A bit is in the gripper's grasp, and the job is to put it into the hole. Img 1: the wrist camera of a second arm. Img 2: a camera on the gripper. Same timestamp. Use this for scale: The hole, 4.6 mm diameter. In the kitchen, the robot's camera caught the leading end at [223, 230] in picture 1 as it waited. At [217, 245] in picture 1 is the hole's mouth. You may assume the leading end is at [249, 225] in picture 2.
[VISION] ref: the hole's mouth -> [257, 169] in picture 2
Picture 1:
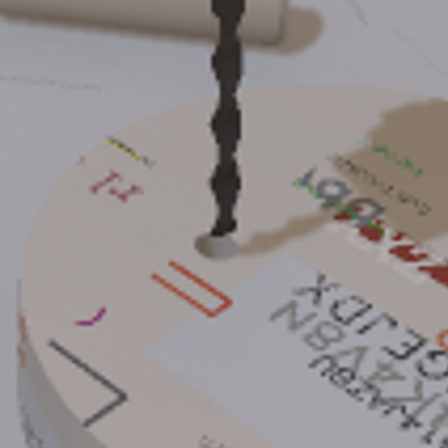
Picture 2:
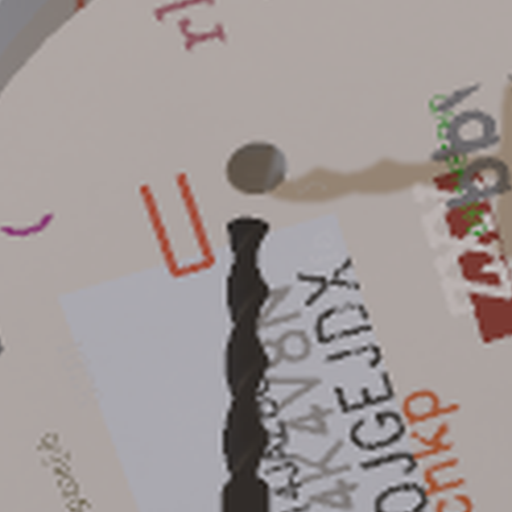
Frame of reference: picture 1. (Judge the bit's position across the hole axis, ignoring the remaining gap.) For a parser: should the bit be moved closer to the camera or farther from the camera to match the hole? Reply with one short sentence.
It should be moved farther from the camera.
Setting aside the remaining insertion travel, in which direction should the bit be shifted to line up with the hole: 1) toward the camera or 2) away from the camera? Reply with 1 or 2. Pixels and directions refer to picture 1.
2
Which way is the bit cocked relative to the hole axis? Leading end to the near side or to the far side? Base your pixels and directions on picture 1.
Far side
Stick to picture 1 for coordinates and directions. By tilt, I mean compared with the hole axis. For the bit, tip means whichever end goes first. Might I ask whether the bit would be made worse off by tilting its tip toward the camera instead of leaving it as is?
No
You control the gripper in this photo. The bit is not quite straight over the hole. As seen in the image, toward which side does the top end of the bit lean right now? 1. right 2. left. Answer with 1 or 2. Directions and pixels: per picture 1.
2
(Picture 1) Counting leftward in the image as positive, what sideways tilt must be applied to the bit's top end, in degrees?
-3.6°
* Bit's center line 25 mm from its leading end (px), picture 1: [227, 41]
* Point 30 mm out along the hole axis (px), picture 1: [242, 8]
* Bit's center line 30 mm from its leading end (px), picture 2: [246, 505]
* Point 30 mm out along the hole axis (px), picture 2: [303, 421]
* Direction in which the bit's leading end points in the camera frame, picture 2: [0.00, -0.38, 0.93]
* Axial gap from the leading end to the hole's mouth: 4 mm
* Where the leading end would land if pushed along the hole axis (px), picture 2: [243, 195]
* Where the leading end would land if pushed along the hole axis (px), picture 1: [220, 260]
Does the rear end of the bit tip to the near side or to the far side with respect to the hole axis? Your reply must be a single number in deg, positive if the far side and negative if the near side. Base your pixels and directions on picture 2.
0.8
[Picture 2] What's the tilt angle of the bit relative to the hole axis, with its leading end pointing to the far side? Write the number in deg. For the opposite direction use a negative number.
-0.8
